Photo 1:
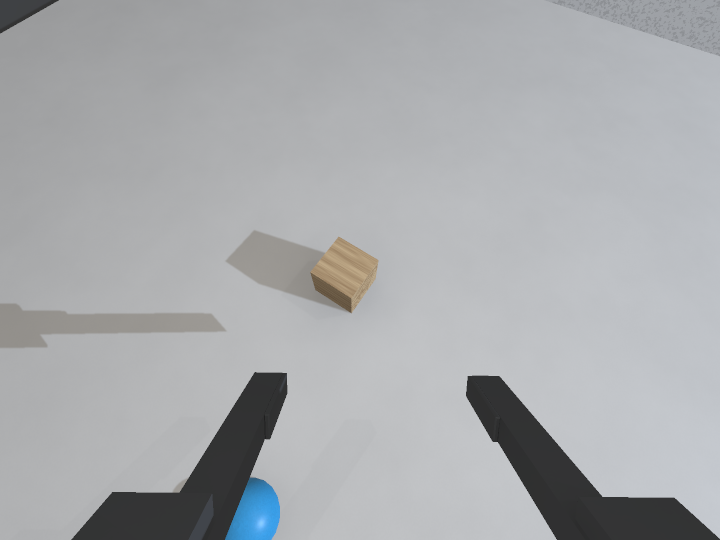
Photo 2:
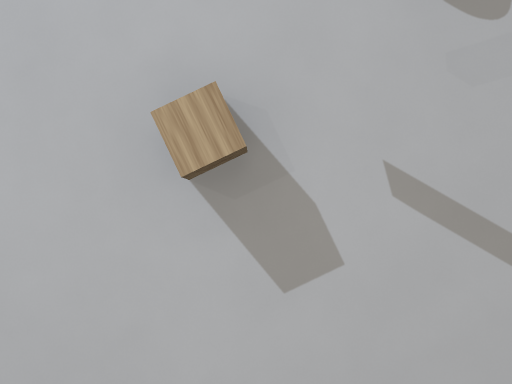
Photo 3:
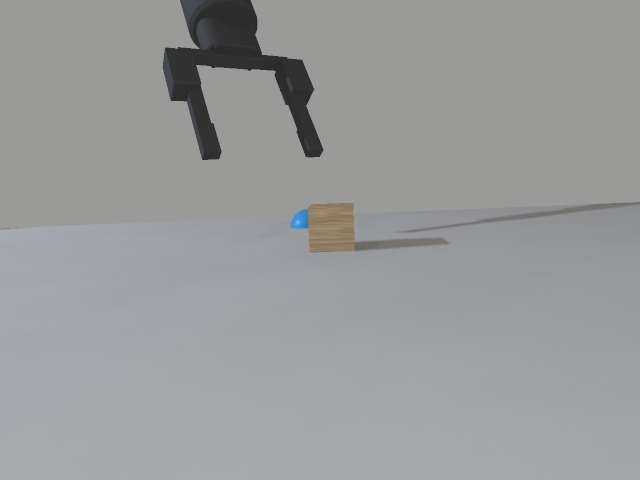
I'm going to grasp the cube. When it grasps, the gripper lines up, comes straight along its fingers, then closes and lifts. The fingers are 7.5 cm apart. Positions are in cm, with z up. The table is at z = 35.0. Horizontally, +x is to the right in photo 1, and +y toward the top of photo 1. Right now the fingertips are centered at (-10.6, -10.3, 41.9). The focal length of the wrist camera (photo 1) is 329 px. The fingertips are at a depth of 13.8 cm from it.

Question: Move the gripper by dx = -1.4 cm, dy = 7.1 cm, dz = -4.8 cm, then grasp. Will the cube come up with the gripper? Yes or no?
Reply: Yes
